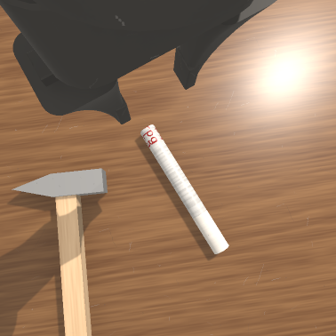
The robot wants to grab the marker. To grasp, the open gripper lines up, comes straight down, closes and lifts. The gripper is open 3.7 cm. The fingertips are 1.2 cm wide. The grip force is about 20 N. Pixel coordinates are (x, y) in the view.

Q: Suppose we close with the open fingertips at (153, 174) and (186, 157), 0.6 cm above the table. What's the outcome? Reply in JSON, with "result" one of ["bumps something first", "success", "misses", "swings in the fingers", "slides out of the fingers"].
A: {"result": "success"}
